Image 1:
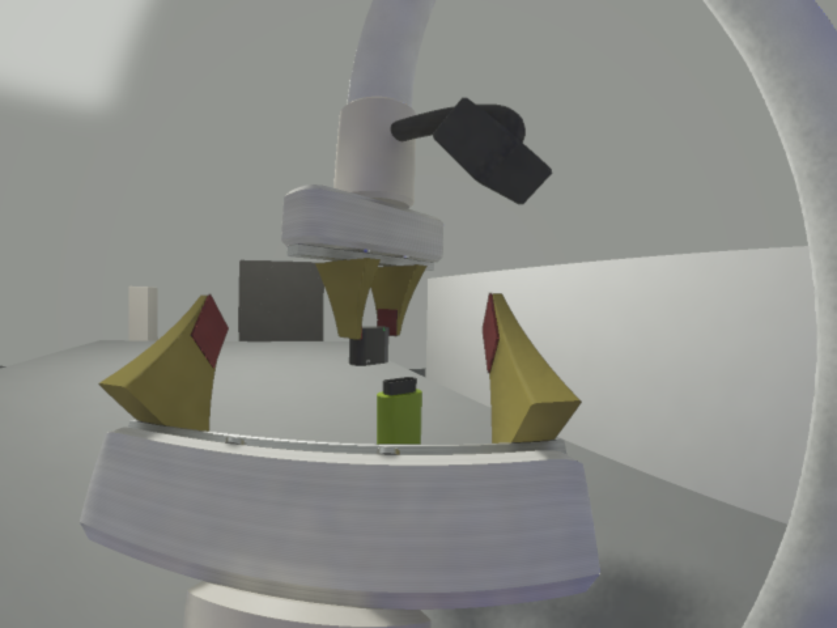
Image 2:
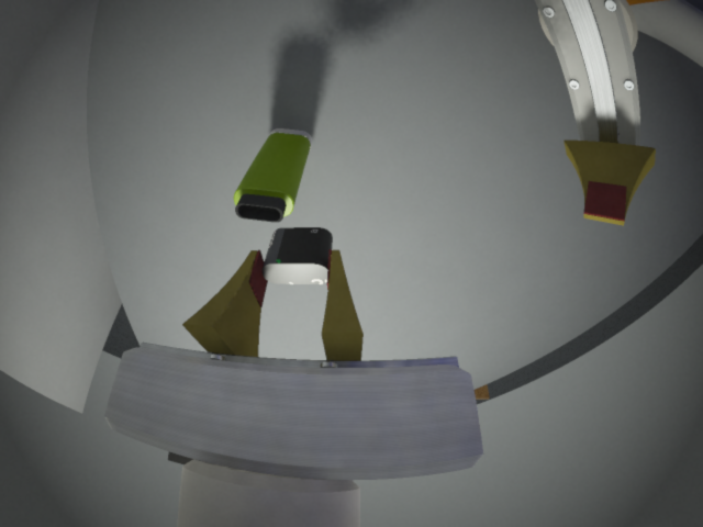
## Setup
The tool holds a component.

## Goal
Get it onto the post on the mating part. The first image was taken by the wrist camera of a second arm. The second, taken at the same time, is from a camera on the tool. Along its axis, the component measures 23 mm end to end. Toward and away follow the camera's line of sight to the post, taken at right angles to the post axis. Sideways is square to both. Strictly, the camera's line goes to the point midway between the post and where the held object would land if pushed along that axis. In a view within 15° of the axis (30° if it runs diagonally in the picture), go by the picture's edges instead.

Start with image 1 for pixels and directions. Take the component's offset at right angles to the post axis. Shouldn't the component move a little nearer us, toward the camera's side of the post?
No

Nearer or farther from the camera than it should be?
nearer

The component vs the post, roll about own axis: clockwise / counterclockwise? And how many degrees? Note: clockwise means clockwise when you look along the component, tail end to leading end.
counterclockwise, 11 degrees

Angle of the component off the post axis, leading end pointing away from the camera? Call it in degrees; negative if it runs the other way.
0

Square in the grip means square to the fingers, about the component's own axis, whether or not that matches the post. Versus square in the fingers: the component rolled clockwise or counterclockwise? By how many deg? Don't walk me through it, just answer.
0 degrees
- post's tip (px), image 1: (400, 379)
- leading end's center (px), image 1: (368, 363)
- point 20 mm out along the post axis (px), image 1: (400, 349)
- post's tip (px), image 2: (258, 213)
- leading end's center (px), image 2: (302, 237)
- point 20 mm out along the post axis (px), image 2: (248, 240)
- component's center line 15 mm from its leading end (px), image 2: (297, 261)
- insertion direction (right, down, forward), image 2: [0.00, -0.75, 0.67]
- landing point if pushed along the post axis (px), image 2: (305, 220)
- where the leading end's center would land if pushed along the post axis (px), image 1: (368, 383)
